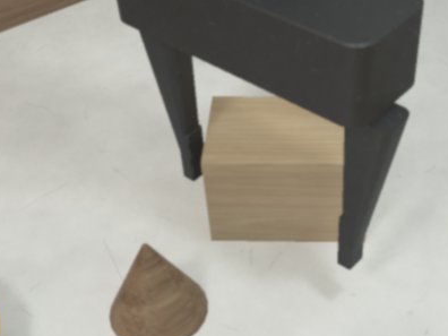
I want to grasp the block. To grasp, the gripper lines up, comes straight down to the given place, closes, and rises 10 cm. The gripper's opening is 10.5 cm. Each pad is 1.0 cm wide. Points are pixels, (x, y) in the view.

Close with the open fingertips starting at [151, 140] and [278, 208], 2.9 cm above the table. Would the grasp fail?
Yes
